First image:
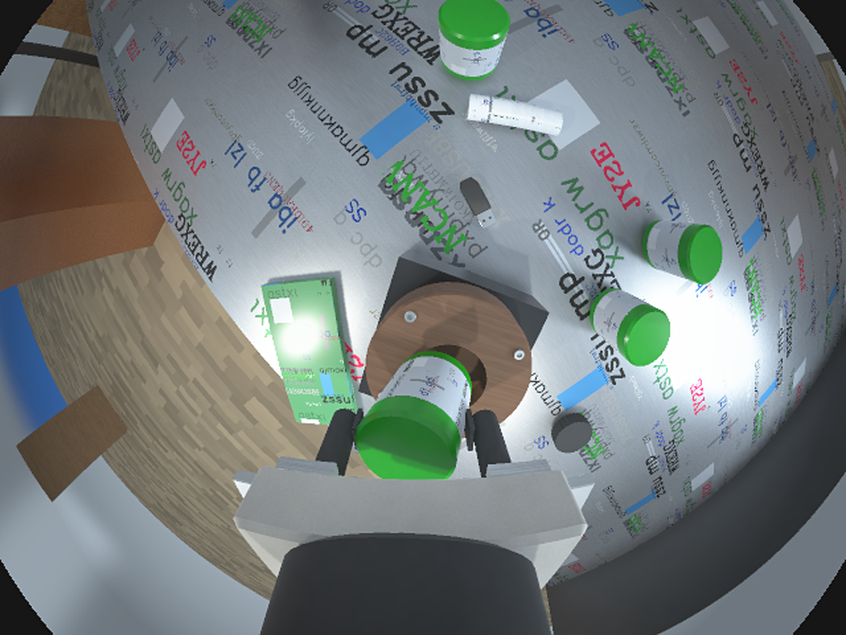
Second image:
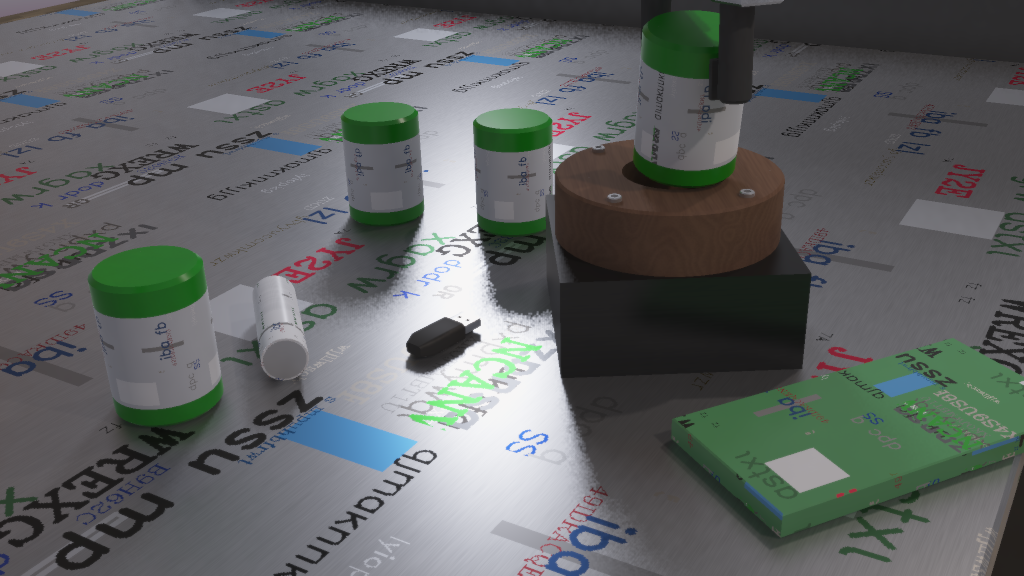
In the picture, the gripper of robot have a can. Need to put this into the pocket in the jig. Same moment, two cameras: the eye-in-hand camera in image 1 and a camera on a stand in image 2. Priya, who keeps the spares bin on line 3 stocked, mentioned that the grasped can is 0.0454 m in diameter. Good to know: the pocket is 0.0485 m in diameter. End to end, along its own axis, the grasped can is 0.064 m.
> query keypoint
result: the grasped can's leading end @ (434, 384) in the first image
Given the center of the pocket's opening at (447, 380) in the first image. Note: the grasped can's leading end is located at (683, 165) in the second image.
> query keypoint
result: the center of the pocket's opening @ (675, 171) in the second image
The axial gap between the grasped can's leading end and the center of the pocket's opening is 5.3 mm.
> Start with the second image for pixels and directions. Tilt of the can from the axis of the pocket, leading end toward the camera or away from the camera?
Away
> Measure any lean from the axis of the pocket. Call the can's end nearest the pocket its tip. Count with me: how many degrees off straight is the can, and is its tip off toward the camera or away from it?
8.8 degrees, away from the camera.
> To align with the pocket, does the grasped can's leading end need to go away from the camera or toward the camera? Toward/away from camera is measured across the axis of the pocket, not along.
Away
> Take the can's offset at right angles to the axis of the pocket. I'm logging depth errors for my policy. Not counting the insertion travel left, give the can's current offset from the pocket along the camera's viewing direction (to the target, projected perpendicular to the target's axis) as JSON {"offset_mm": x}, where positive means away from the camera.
{"offset_mm": -7.0}
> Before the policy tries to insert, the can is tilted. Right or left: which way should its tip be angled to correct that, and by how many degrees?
Right, 3.1 degrees
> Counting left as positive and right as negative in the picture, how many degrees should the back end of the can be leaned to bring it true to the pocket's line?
3.1°
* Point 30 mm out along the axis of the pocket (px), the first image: (447, 409)
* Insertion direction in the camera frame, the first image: [0.08, -0.31, 0.95]
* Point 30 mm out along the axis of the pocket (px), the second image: (677, 107)
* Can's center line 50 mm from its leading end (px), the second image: (694, 60)
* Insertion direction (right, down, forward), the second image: [0.03, 0.90, 0.43]
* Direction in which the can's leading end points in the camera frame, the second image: [0.00, 0.83, 0.56]
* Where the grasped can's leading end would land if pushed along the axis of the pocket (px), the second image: (683, 176)
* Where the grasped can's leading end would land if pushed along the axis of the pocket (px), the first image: (434, 380)
